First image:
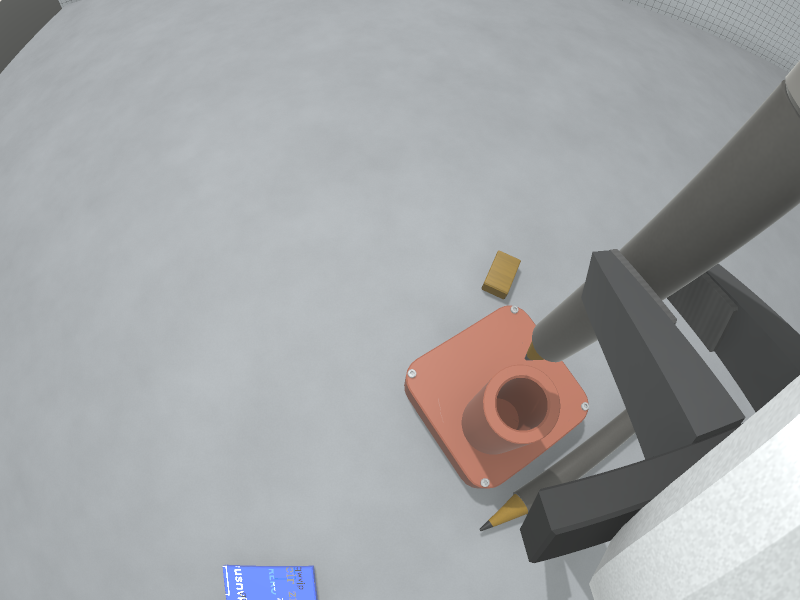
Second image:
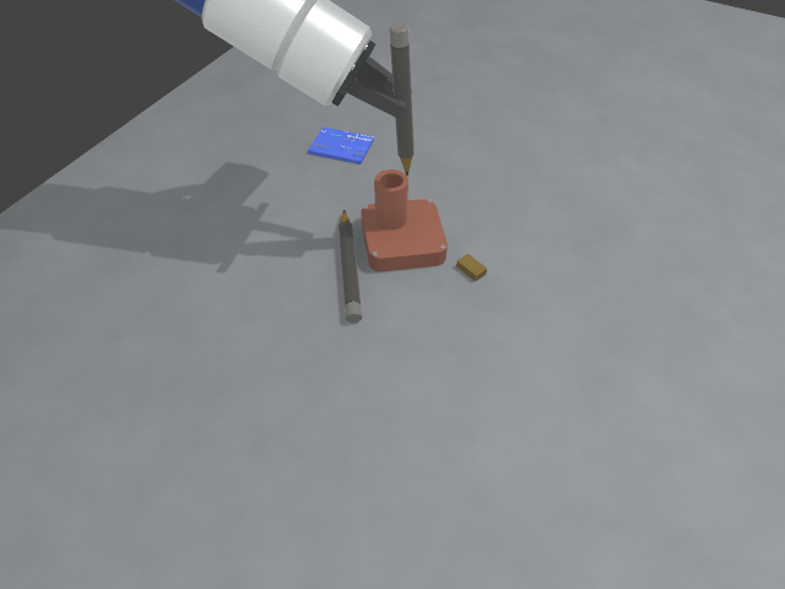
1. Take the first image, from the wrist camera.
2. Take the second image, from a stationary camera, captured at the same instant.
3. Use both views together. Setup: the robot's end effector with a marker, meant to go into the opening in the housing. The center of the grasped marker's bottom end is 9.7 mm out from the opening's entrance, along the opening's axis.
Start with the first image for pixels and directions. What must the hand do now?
Swing the marker's tail end 2° left and 4° up in the image, pivoting on its leading end. Move the marker 15.3 mm down in the image. Then guide it straight in.
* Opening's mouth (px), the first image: (523, 403)
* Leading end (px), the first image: (526, 358)
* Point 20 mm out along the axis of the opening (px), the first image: (540, 391)
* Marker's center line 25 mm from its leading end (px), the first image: (553, 339)
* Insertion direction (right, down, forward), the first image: [-0.03, 0.42, 0.91]
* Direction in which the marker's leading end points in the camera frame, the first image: [-0.08, 0.36, 0.93]
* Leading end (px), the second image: (407, 175)
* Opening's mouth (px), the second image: (391, 179)
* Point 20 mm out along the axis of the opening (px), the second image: (391, 162)
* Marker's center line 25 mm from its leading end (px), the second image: (405, 153)
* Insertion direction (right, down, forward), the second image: [-0.02, 0.67, 0.74]
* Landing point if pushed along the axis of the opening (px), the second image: (406, 183)
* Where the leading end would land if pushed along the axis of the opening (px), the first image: (519, 365)
